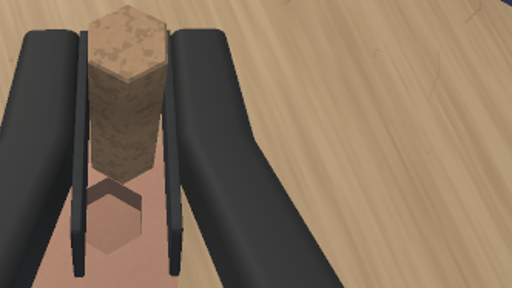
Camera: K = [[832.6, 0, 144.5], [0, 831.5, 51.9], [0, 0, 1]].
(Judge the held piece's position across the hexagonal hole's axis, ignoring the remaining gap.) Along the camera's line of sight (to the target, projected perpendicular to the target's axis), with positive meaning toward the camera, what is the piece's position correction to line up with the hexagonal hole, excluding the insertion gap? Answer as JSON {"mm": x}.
{"mm": 8}
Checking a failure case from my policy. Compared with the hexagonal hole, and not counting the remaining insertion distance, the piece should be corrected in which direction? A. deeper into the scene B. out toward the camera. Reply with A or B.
B
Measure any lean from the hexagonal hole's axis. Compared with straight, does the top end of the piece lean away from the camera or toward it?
away
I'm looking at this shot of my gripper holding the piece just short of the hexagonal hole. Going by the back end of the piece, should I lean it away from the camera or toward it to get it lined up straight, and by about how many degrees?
Toward the camera, 3°
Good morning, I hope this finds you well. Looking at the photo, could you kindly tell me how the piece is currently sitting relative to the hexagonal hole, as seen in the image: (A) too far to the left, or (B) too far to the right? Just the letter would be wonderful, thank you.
B
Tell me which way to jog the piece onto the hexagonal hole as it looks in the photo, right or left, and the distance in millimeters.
Left, 3 millimeters
